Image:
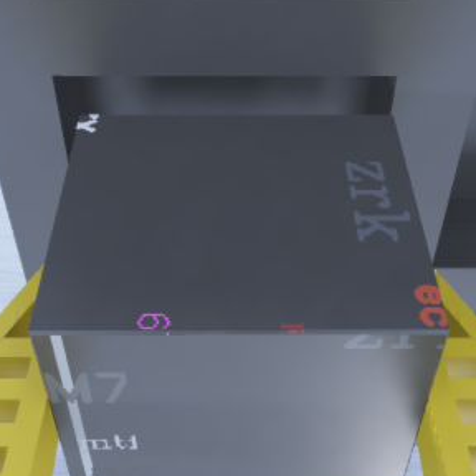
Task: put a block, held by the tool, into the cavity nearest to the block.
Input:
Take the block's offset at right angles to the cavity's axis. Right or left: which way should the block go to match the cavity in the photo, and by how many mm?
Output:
Left, 2 mm

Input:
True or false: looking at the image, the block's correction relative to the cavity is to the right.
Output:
False
